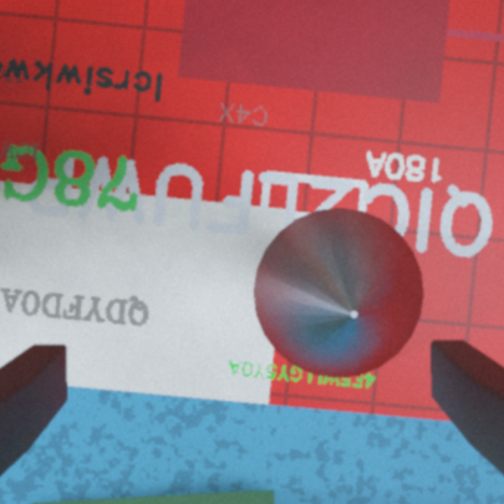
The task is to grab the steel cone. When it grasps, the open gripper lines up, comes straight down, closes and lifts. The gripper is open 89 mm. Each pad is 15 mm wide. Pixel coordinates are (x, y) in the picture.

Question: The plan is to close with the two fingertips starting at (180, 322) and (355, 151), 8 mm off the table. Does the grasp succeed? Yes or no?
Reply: No
